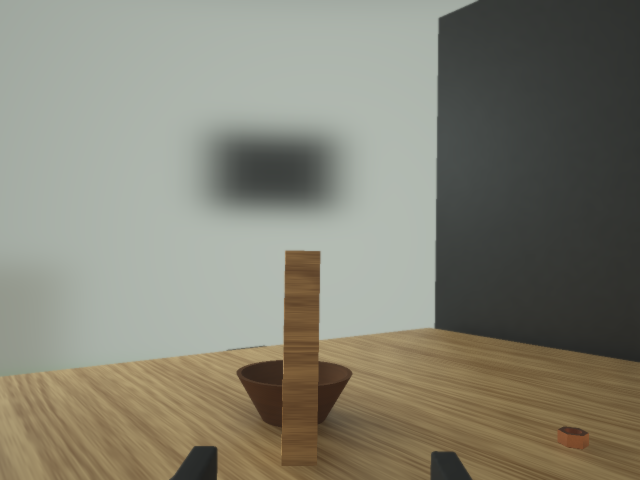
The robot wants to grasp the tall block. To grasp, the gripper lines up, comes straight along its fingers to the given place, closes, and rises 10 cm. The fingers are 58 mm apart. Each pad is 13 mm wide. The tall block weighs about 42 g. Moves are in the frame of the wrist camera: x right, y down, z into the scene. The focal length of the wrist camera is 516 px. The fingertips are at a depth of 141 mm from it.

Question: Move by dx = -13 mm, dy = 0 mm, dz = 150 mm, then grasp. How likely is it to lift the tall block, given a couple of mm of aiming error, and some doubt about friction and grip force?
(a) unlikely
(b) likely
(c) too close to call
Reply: a

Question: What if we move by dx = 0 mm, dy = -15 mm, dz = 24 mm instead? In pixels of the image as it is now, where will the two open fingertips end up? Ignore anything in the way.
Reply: [232, 392] and [414, 396]

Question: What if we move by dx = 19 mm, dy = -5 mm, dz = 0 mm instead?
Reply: [288, 455] and [501, 460]
